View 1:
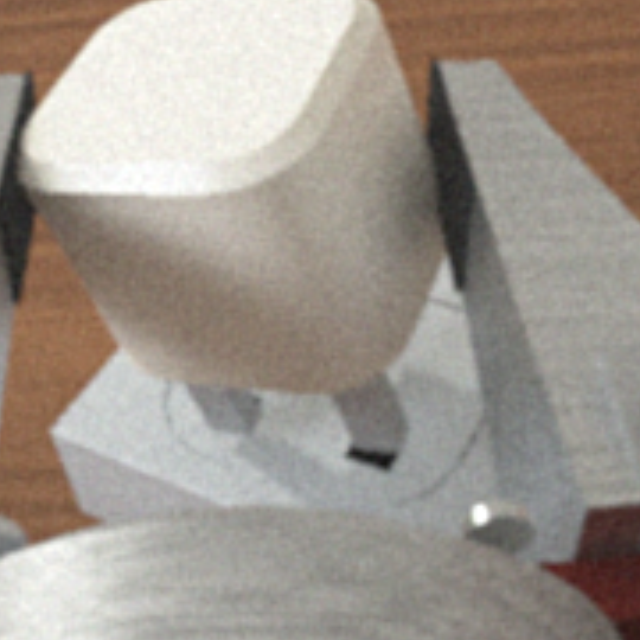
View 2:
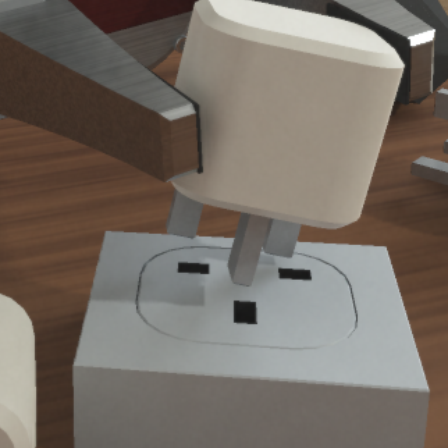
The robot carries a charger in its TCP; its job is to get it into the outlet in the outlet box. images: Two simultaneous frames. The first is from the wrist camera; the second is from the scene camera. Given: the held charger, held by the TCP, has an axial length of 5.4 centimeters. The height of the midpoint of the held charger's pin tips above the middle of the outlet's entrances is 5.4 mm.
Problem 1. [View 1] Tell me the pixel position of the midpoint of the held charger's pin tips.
x=334, y=377
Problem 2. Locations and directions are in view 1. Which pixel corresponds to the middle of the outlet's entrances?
x=334, y=379
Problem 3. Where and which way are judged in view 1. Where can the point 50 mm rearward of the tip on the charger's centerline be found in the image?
x=197, y=95
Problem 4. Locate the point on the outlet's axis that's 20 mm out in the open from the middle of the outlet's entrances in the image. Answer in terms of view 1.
x=321, y=280
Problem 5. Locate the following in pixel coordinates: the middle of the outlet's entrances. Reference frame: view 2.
x=244, y=293
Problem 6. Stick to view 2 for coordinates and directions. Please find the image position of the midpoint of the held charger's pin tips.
x=233, y=261
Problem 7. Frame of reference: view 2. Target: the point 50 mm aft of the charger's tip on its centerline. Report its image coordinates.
x=293, y=38
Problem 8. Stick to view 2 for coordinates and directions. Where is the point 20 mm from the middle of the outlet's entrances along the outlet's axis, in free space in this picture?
x=248, y=207
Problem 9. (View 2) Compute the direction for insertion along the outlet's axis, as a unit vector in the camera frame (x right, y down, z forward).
[0.01, 0.95, 0.30]
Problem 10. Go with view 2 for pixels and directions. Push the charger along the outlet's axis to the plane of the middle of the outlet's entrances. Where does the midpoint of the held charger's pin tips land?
x=232, y=283
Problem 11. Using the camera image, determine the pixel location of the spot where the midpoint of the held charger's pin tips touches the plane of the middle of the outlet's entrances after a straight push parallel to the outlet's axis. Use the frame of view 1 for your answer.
x=337, y=402
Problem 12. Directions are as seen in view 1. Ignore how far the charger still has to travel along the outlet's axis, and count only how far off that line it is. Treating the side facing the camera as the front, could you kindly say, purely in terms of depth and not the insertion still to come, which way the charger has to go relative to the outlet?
Toward the back
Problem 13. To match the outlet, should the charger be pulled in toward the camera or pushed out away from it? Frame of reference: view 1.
Pushed out
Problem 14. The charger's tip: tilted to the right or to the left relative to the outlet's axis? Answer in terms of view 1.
right
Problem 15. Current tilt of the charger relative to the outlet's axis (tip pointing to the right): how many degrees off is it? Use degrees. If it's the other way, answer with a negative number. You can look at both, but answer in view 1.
13
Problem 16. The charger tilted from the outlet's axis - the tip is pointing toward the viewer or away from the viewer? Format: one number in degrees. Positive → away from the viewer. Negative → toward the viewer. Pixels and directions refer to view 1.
-2
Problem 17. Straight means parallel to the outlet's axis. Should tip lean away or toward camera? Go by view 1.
away
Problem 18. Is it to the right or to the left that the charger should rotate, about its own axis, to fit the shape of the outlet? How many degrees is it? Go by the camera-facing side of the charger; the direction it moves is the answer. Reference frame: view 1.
left, 7°
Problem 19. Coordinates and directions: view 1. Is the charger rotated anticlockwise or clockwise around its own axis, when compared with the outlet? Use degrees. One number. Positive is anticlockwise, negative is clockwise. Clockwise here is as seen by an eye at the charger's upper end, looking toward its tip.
7
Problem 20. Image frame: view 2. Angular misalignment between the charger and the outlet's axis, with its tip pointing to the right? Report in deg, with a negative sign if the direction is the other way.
-12
